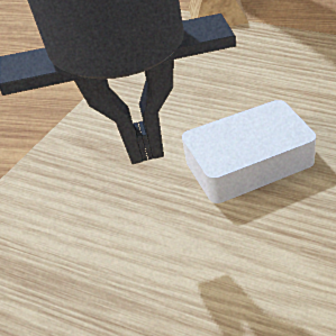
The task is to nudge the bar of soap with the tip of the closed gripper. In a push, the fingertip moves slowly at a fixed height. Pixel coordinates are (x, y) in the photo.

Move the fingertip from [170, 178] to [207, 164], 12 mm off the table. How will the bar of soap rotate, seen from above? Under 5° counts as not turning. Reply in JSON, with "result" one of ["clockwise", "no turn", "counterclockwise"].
{"result": "no turn"}
